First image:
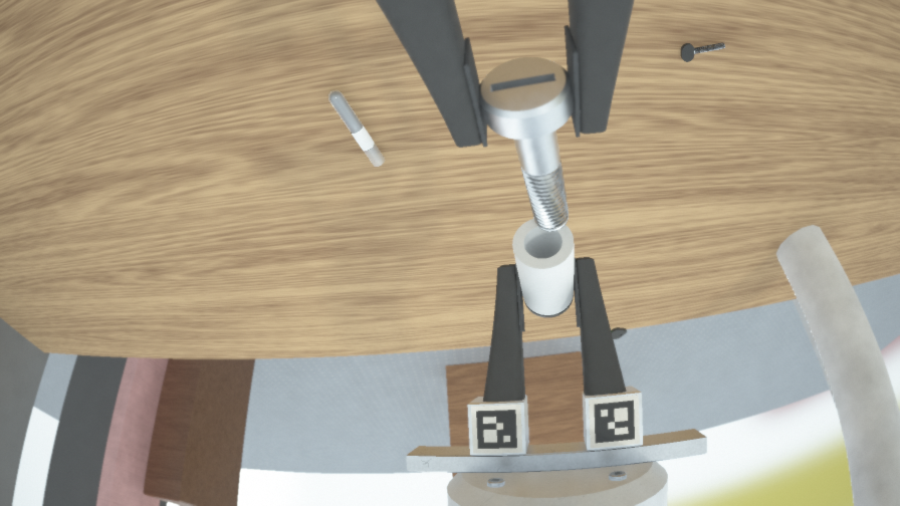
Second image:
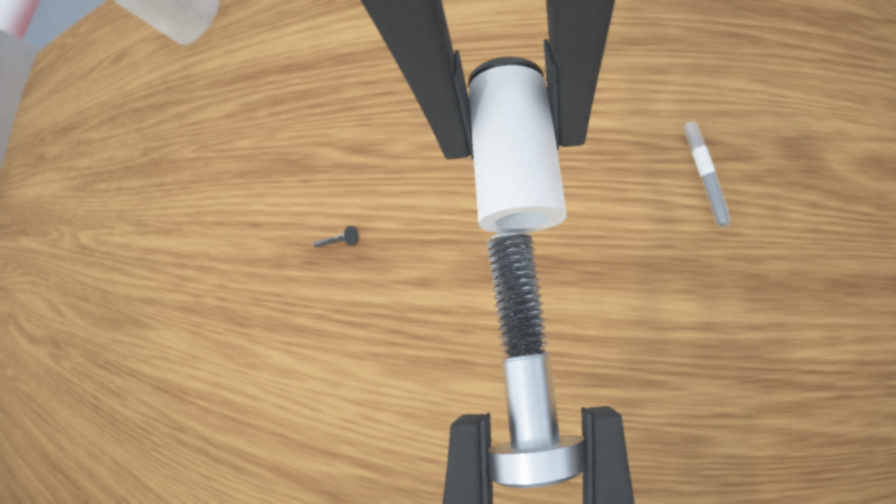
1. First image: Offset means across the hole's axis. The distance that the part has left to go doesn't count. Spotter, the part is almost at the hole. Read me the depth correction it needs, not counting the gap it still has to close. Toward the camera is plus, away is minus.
+7.1 mm
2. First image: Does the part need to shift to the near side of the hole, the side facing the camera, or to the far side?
near
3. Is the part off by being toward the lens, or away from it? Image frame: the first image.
Away from the lens, 7.1 mm.
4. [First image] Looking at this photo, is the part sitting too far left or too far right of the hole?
It's sitting too far right.
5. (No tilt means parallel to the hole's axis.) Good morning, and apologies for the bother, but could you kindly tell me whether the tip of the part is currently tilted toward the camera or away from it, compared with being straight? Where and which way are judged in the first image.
Away
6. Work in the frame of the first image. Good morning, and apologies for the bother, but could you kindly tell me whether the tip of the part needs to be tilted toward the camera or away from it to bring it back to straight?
Toward
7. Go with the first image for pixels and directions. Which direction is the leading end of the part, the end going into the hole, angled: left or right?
right
